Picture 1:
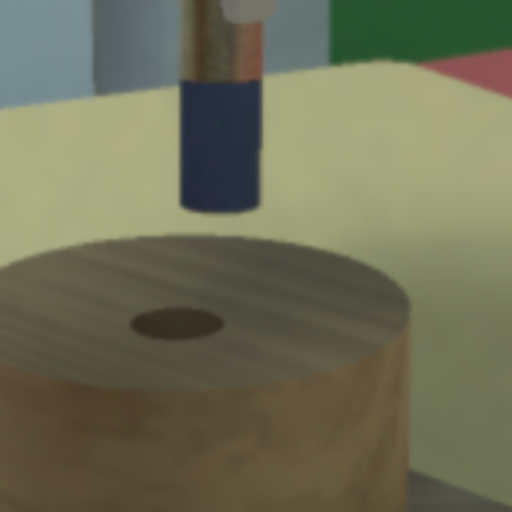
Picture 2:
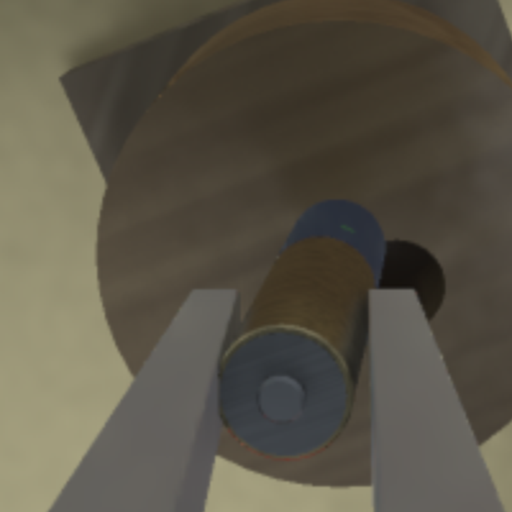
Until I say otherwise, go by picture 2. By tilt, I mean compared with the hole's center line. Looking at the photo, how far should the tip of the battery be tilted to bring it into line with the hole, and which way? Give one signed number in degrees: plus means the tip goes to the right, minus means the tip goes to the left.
-4.5°

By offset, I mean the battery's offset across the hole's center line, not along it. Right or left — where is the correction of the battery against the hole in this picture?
Right

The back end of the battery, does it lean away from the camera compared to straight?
No

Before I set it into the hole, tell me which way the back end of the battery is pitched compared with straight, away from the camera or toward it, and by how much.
Toward the camera by 3.9°

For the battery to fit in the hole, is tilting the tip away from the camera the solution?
No

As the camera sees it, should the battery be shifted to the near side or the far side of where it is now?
the far side
